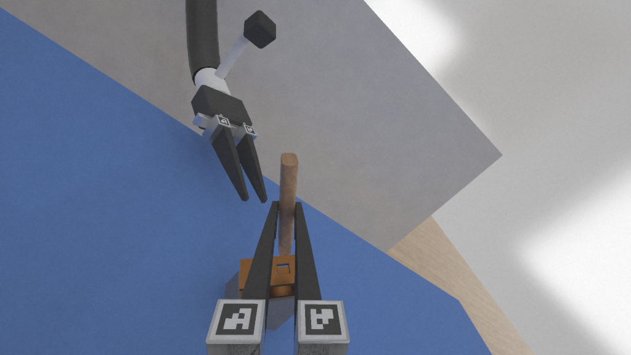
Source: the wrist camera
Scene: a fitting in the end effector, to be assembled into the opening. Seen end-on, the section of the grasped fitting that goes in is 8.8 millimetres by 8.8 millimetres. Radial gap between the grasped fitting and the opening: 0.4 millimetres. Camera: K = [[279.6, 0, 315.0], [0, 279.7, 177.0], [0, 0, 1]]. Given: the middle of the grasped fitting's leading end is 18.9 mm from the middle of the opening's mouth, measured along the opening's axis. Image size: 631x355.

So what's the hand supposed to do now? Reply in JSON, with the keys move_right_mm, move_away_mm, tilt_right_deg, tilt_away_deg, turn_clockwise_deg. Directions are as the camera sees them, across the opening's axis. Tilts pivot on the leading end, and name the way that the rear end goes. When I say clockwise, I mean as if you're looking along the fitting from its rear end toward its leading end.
{"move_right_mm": 0.1, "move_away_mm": 0.0, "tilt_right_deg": 0, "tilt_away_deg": 0, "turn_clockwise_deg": 0}
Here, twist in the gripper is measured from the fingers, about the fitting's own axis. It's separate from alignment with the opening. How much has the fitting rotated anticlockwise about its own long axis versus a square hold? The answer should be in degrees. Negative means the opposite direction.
9
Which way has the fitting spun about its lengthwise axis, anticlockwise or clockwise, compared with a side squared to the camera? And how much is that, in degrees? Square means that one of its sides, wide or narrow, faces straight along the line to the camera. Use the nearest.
9° anticlockwise
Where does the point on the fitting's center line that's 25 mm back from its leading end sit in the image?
(285, 229)
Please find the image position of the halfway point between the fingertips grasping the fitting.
(286, 204)
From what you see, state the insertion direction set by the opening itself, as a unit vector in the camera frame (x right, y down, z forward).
[-0.10, 0.83, 0.55]
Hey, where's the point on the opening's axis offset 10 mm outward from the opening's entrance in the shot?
(283, 260)
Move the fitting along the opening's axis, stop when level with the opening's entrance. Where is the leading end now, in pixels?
(283, 268)
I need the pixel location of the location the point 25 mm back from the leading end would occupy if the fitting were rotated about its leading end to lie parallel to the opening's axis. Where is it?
(285, 229)
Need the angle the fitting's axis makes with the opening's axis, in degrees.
0
